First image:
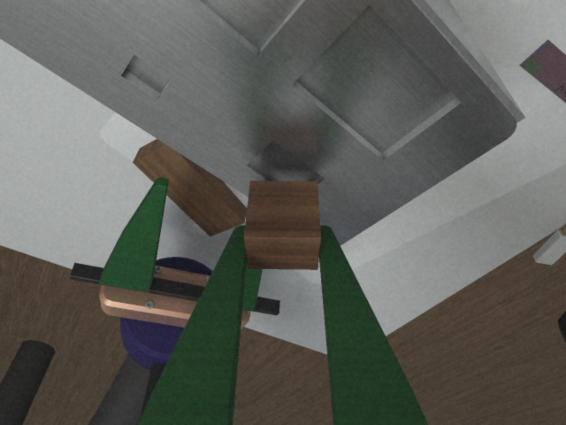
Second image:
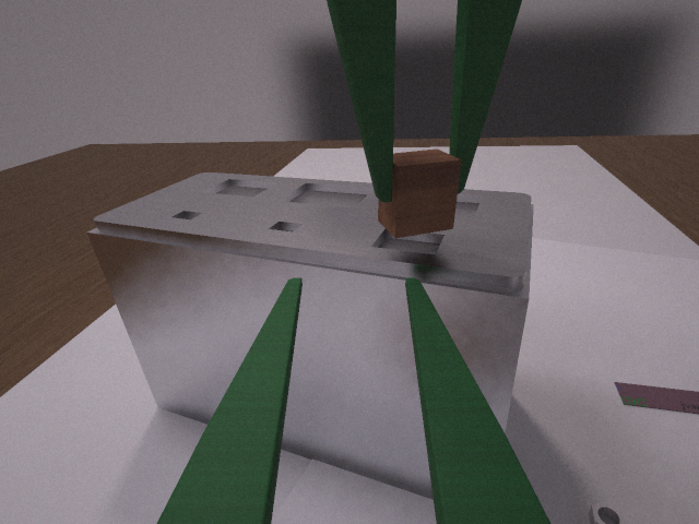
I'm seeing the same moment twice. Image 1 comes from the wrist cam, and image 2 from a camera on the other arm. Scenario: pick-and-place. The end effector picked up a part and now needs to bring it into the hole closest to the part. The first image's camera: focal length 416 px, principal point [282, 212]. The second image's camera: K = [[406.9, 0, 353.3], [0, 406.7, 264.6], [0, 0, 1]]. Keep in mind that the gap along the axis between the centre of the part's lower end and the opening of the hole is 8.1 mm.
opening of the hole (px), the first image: [283, 174]
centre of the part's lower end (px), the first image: [283, 197]
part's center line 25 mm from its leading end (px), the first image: [282, 251]
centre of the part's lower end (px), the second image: [414, 225]
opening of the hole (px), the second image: [408, 240]
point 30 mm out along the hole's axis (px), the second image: [409, 166]
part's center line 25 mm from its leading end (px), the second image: [419, 160]
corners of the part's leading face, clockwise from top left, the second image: [377, 221], [431, 213], [453, 229], [395, 238]
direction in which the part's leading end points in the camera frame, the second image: [0.01, 0.87, 0.49]
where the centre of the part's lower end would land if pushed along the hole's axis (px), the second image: [414, 244]
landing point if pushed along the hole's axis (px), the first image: [285, 182]
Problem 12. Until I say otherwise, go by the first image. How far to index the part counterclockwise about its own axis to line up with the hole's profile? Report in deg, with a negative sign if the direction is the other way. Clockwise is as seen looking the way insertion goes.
-41
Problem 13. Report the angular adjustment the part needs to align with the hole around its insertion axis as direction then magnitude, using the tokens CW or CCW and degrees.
CW 41
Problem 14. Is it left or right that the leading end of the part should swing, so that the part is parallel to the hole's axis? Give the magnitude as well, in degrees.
right, 2°
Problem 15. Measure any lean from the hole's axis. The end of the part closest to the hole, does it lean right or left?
It leans left.
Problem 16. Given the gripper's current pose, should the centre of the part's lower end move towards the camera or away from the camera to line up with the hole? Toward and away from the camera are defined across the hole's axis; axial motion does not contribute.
towards
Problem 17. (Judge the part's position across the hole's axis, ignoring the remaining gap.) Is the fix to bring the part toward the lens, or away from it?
Toward the lens, 4.0 mm.
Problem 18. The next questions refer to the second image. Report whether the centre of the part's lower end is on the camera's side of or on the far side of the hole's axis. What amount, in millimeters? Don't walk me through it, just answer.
camera's side, 3.3 mm
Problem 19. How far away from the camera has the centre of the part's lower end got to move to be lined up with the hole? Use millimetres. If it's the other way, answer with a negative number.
+3.3
